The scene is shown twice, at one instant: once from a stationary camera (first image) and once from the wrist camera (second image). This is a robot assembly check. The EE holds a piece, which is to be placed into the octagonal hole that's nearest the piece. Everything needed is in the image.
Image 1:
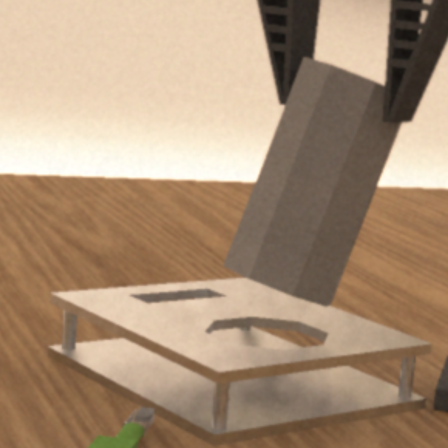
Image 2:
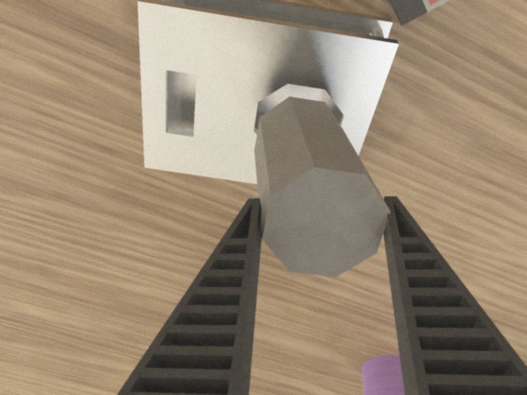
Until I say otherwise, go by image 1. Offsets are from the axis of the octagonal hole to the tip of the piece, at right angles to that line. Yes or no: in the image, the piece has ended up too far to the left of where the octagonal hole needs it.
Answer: No
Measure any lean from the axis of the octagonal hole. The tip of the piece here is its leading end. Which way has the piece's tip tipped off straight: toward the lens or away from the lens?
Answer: Toward the lens, by 8°.
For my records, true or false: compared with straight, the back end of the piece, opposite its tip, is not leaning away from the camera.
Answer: False
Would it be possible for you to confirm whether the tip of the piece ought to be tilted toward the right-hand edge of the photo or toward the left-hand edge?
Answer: It ought to be tilted toward the right-hand edge.
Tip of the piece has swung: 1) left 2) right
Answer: 1
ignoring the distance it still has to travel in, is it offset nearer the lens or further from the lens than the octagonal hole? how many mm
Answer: further from the lens, 1.8 mm
